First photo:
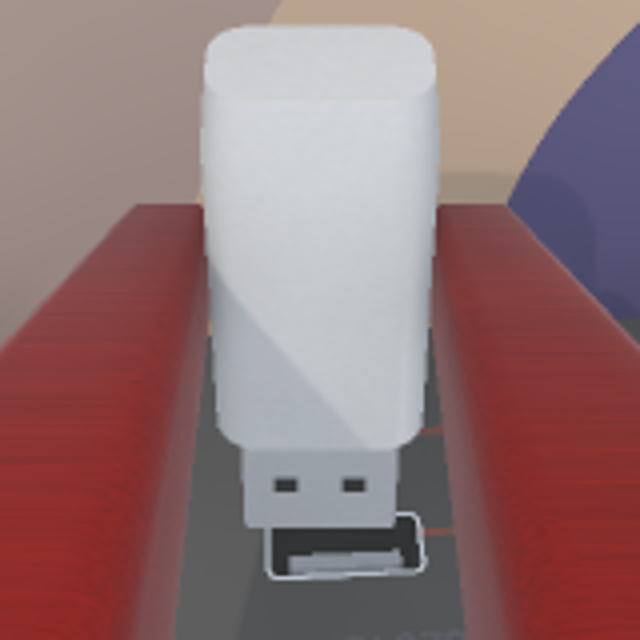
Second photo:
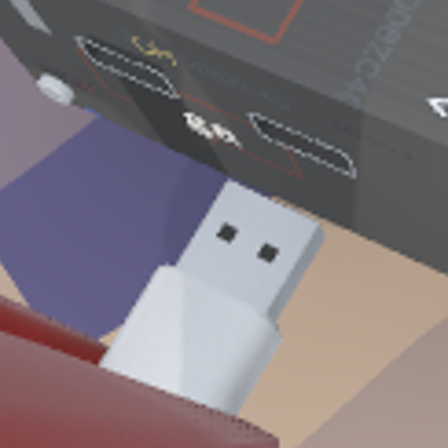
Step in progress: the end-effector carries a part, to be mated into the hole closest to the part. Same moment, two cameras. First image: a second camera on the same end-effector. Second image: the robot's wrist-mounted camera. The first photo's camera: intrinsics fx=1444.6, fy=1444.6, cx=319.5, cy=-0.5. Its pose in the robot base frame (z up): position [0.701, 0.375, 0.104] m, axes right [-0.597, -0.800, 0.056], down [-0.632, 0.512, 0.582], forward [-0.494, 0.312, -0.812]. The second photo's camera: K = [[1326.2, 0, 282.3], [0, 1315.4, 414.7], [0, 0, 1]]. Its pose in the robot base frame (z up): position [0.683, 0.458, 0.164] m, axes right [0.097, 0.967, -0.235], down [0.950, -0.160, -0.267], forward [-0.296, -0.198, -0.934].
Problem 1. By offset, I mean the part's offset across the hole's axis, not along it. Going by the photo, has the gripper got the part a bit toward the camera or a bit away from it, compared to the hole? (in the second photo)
A bit toward the camera, 3 mm.
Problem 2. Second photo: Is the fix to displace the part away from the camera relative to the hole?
Yes
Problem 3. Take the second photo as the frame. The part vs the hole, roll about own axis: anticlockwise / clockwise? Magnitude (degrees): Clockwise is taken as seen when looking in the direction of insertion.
Clockwise, 3 deg
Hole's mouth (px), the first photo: [344, 545]
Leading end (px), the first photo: [320, 504]
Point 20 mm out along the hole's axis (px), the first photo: [347, 392]
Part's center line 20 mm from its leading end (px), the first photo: [320, 338]
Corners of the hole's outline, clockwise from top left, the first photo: [269, 522], [415, 515], [422, 569], [271, 577]
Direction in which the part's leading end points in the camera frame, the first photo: [0.00, 0.81, 0.58]
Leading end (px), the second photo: [277, 207]
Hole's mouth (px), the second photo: [302, 144]
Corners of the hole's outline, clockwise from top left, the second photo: [250, 113], [346, 154], [354, 175], [261, 134]
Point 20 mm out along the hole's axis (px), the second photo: [213, 292]
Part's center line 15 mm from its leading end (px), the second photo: [209, 321]
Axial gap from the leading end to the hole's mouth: 8 mm
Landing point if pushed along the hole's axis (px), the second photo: [315, 144]
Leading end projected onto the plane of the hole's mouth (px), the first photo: [320, 565]
